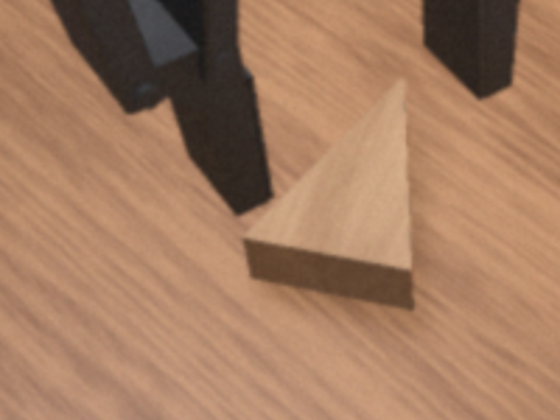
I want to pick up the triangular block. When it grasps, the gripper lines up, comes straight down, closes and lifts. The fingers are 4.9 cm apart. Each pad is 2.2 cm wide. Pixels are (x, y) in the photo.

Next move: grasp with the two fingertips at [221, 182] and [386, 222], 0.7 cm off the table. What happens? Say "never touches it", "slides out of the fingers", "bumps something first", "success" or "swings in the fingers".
bumps something first
